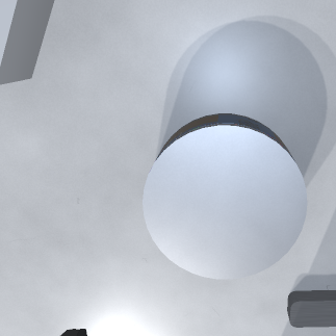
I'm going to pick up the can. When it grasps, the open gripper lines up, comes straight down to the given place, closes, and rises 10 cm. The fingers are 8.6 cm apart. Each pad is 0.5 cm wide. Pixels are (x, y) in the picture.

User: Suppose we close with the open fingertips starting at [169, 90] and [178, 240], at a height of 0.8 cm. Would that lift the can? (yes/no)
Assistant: no
